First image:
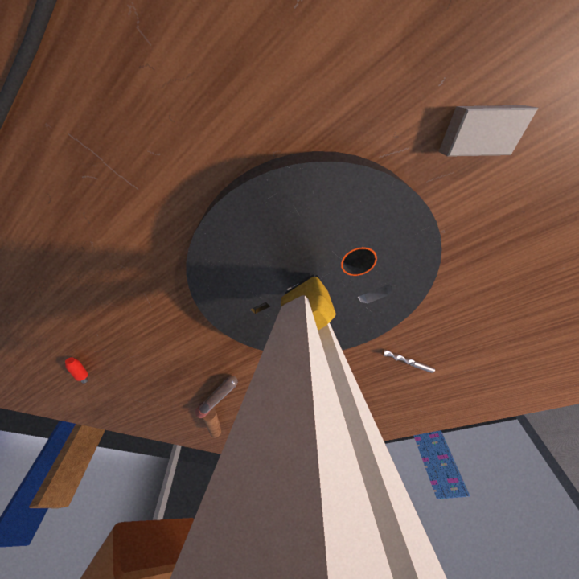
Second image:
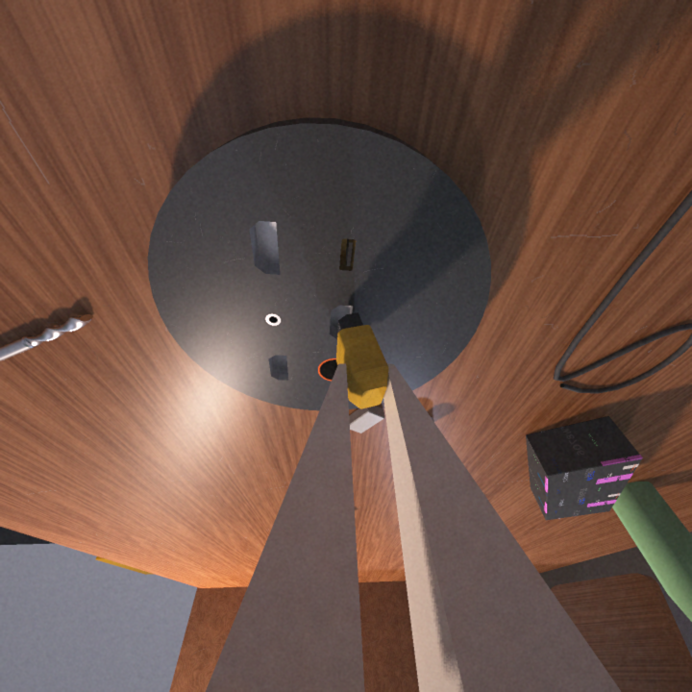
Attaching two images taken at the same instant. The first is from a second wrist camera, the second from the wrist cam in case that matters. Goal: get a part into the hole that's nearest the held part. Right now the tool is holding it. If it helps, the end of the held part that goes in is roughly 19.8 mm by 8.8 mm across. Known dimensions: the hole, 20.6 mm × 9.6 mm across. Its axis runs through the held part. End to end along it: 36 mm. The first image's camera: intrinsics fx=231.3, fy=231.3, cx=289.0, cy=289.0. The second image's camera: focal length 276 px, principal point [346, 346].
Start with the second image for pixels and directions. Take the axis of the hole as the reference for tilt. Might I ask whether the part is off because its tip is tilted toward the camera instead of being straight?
Yes
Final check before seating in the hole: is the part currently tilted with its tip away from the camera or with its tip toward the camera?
It is tilted with its tip 10.0° toward the camera.
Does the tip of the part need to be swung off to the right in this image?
Yes.
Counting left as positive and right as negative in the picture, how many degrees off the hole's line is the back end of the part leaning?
-14.0°
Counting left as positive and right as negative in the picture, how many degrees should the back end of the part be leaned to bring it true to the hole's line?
14.0°
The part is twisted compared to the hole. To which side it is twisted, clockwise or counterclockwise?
Counterclockwise
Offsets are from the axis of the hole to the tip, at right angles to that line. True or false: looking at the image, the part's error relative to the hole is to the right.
True
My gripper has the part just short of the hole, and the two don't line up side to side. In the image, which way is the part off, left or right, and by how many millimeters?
Right, 2.9 mm
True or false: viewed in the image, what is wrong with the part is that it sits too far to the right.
True
